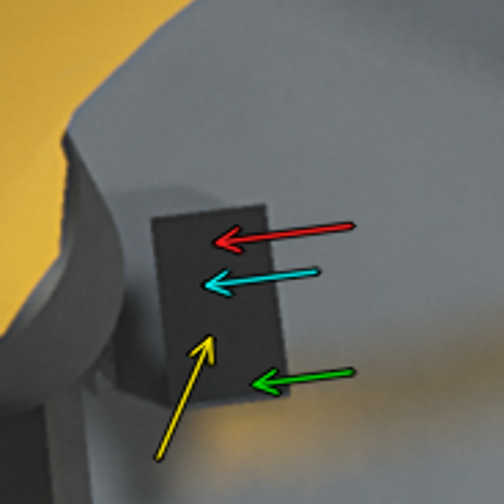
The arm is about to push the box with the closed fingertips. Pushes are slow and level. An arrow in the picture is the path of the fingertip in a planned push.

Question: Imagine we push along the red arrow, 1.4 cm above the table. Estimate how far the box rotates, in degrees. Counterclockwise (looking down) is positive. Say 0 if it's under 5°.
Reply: 31
